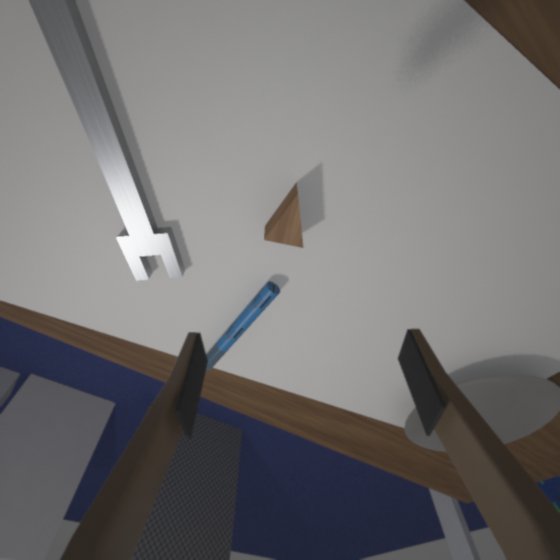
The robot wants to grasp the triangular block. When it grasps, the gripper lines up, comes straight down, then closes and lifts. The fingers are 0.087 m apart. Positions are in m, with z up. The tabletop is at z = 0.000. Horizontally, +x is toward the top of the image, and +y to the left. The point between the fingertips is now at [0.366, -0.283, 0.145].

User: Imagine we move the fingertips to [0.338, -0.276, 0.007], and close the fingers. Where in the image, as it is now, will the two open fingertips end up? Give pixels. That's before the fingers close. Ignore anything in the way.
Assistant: [232, 242] and [334, 240]

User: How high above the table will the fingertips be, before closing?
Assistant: 0.007 m

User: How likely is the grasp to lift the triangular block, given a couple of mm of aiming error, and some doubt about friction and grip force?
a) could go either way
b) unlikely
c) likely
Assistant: a

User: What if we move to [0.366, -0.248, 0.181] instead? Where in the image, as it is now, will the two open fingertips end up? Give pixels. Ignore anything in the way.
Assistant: [85, 427] and [333, 424]

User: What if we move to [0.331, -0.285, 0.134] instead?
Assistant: [222, 373] and [383, 371]
